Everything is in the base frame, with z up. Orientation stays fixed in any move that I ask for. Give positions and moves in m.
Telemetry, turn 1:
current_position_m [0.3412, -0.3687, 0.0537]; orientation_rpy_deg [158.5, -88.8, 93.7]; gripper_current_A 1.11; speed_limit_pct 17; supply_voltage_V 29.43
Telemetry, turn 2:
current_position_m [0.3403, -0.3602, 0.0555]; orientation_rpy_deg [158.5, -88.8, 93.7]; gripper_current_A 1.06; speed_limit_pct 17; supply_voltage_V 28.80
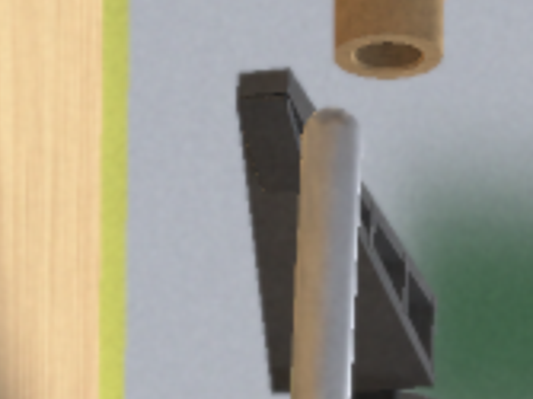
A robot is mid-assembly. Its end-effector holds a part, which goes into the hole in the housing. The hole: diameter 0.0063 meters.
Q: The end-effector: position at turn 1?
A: [0.3412, -0.3687, 0.0537]

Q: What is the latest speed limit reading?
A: 17%
